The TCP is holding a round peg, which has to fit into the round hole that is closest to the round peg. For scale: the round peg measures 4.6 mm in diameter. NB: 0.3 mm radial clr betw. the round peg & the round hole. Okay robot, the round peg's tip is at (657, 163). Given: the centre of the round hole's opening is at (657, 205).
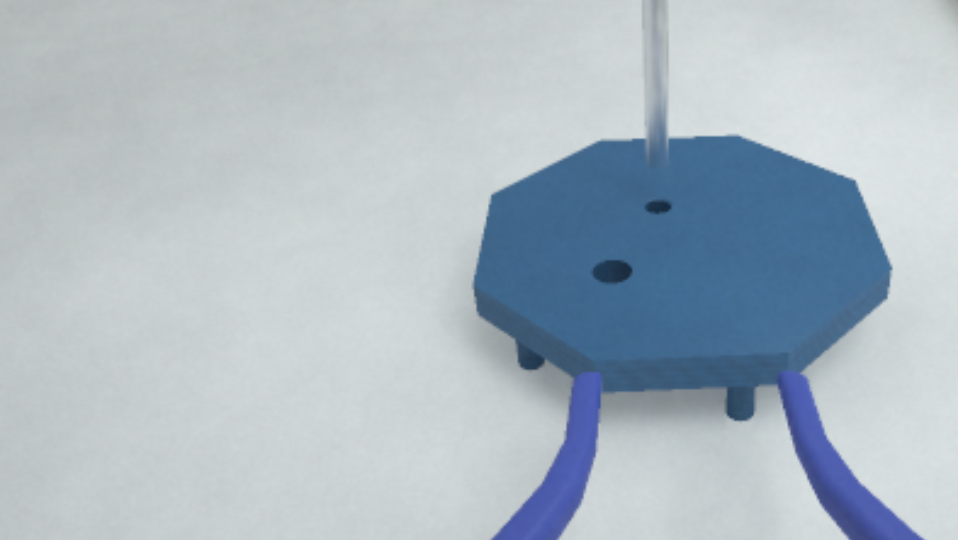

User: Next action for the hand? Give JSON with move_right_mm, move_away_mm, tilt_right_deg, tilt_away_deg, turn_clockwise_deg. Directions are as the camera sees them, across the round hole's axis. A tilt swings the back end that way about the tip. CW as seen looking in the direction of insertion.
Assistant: {"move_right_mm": -0.2, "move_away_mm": -0.2, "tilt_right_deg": 0, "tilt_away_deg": 0, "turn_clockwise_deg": 0}
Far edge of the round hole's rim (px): (657, 198)
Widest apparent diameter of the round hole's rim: 26 px
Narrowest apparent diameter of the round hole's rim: 14 px
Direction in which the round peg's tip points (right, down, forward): [0.02, 0.82, 0.57]
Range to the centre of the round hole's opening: 19.0 cm
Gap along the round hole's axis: 9.6 mm
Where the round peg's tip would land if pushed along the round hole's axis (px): (658, 205)
